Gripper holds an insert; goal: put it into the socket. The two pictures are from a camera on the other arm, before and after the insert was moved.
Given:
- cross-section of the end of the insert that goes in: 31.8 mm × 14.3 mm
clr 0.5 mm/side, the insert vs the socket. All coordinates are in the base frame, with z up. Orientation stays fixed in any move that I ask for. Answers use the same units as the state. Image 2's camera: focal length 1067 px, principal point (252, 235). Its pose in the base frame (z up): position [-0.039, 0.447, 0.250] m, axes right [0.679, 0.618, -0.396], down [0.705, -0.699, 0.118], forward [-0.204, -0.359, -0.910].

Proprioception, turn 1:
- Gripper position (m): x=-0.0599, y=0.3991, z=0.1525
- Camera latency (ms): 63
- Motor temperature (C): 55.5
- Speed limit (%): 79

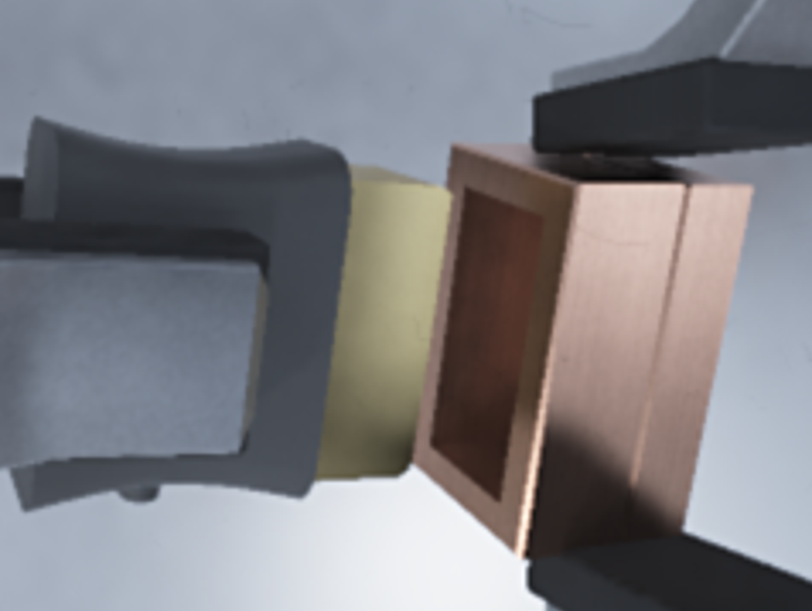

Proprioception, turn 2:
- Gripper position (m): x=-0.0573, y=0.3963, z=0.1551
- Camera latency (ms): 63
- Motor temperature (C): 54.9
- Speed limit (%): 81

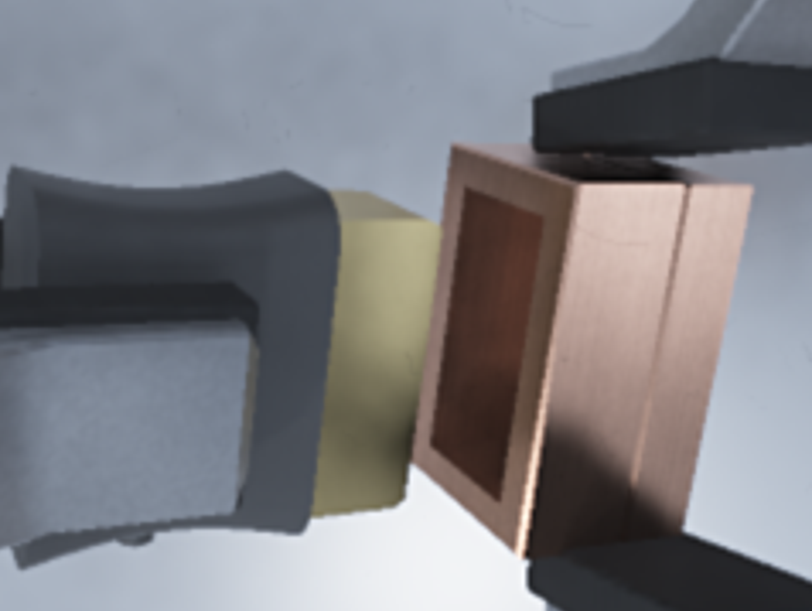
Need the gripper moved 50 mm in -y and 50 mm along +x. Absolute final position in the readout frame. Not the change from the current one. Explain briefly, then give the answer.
Now at x=-0.0573, y=0.3963, z=0.1551
Move by x=0.0500, y=-0.0500, z=0.0000
x: -0.0573 + 0.0500 = -0.0073
y: 0.3963 - 0.0500 = 0.3463
z: 0.1551 + 0.0000 = 0.1551
So: x=-0.0073, y=0.3463, z=0.1551
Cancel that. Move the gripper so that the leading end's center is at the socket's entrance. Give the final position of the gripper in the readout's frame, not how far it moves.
x=-0.0509, y=0.4014, z=0.1470
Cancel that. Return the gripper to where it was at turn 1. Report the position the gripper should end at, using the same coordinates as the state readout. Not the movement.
x=-0.0599, y=0.3991, z=0.1525
